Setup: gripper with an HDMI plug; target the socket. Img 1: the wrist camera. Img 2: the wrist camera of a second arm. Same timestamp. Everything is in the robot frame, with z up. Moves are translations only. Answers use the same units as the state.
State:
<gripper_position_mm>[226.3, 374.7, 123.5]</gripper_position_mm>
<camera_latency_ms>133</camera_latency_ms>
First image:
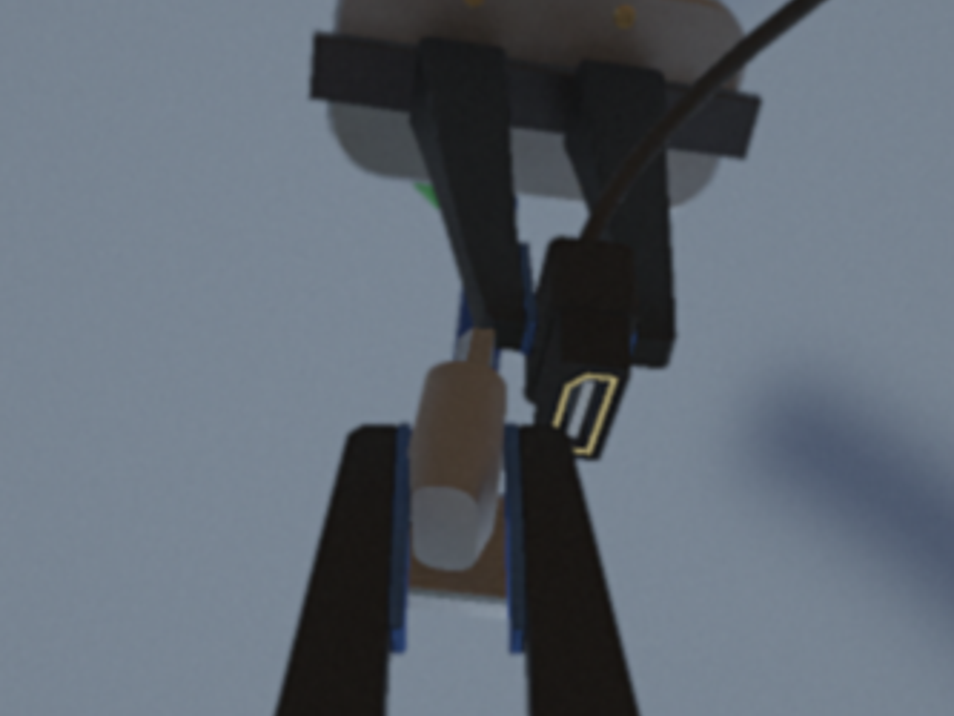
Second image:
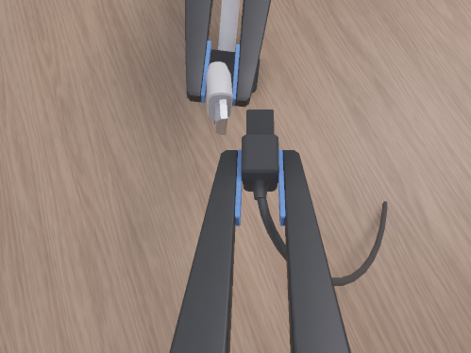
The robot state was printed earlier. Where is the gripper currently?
[226.3, 374.7, 123.5]
